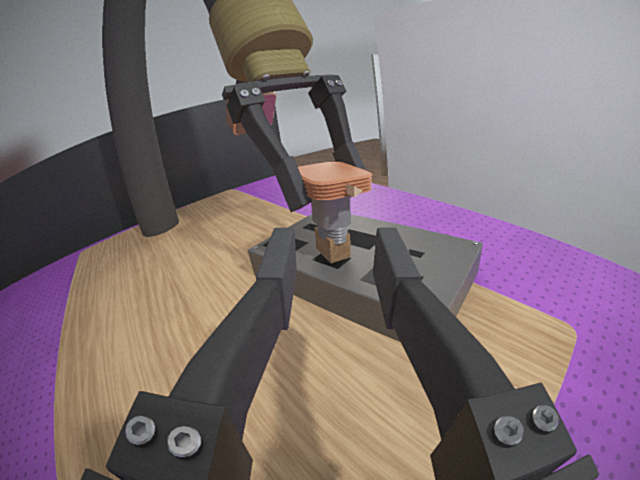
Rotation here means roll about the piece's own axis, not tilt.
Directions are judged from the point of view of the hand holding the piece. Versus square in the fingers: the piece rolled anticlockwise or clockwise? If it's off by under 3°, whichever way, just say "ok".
clockwise
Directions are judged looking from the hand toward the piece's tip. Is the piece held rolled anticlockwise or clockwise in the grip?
clockwise
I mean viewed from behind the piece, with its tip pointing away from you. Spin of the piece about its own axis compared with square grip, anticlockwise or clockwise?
clockwise
